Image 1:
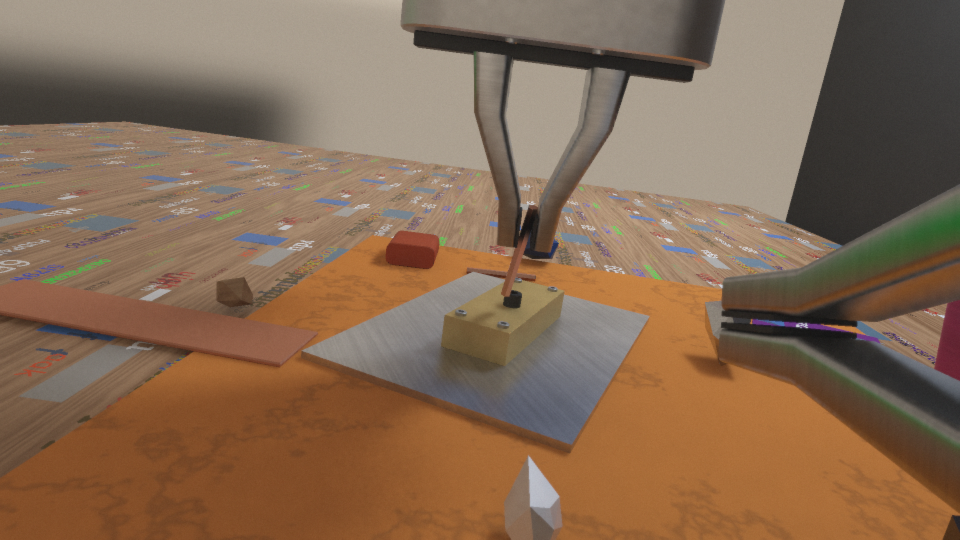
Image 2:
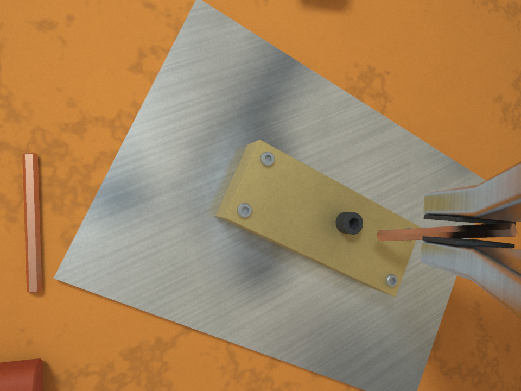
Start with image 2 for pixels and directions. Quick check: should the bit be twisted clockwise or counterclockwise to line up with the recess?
clockwise
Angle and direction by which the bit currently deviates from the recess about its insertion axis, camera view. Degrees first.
20.3° counterclockwise
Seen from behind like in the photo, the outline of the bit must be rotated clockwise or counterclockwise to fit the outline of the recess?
clockwise
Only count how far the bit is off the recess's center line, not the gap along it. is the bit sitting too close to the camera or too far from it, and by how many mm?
too far from the camera, 11.1 mm
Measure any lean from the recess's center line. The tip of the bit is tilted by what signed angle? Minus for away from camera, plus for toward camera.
+16.9°
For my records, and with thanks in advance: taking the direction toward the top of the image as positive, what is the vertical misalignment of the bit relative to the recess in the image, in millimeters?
-3.5 mm
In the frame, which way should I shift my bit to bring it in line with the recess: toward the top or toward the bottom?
top
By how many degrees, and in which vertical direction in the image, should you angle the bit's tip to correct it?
8.8° up
